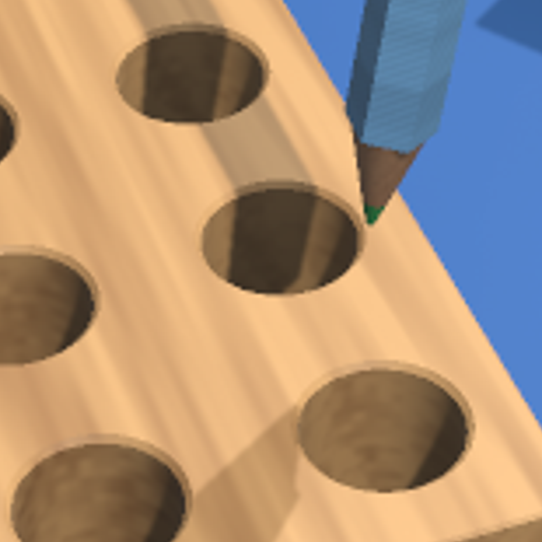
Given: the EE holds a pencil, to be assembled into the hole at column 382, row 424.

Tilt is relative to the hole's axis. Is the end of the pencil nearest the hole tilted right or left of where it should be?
left

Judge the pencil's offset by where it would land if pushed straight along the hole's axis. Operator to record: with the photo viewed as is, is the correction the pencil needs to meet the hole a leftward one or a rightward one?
Rightward

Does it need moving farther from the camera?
No.
